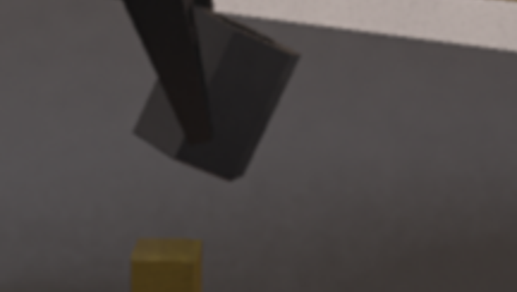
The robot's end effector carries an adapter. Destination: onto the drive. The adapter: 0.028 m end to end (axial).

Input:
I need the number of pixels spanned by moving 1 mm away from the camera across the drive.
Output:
1.8
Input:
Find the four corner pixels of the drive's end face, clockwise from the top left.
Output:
x=138, y=237, x=202, y=239, x=196, y=261, x=129, y=260
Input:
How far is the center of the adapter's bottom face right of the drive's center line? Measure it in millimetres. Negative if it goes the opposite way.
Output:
4.5
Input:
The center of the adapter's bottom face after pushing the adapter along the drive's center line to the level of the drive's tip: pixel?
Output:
x=189, y=219
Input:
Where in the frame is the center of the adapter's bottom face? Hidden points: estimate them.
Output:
x=188, y=155
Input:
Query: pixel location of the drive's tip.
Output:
x=166, y=249
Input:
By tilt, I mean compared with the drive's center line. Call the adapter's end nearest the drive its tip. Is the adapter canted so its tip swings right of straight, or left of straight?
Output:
Left
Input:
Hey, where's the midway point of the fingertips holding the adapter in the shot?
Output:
x=207, y=115
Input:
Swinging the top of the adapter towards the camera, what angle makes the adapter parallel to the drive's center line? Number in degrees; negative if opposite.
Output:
6
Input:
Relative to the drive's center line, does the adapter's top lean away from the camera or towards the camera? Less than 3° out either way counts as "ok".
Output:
Away
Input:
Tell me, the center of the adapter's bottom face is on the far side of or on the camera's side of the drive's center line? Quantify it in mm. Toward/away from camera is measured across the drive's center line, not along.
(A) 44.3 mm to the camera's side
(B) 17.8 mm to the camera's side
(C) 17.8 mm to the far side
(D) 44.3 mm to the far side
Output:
C
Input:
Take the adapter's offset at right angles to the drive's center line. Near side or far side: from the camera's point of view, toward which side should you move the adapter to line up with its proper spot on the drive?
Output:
Near side
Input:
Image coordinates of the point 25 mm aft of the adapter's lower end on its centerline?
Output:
x=241, y=43
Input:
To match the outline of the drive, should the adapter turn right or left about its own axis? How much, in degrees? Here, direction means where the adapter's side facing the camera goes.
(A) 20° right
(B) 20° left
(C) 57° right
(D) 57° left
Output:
B
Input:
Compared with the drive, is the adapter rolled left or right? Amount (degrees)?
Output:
Right, 20°
